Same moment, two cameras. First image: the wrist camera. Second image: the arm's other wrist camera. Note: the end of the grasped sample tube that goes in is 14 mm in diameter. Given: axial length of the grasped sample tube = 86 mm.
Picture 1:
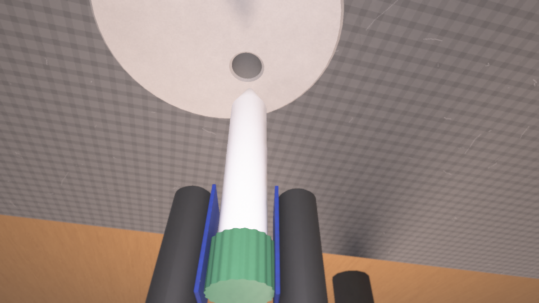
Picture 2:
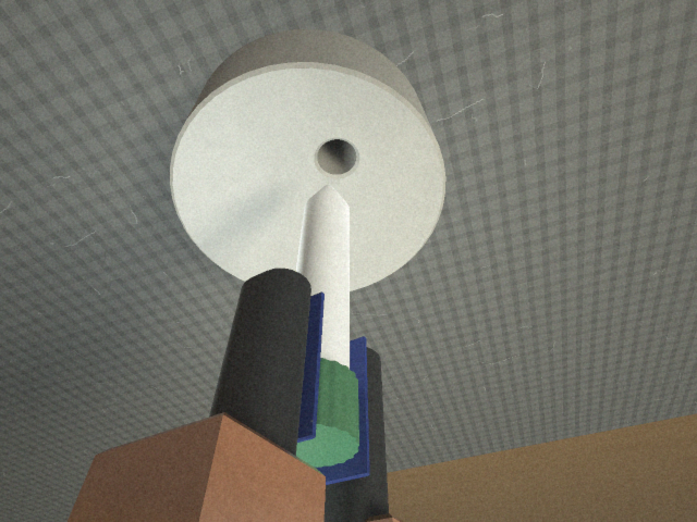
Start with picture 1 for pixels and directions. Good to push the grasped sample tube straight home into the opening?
No. Tilt the grasped sample tube's back end 3° away from the viewer, pivoting on its tip. Shift the grasped sample tube 2 mm to the left and 3 mm away from the viewer. Then slide it straight in.
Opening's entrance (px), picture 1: (246, 67)
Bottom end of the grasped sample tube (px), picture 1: (249, 91)
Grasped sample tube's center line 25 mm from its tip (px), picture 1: (248, 130)
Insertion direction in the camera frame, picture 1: [0.01, -0.74, 0.68]
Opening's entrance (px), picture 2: (336, 159)
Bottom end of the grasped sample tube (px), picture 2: (328, 189)
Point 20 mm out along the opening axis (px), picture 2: (338, 188)
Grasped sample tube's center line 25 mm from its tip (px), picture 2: (325, 237)
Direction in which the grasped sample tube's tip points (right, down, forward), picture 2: [0.00, -0.67, 0.74]
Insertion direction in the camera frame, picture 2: [-0.05, -0.67, 0.74]
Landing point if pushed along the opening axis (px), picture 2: (327, 156)
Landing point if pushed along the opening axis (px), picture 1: (252, 63)
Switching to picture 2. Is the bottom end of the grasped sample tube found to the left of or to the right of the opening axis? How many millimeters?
3 mm left
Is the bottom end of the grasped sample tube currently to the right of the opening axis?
No
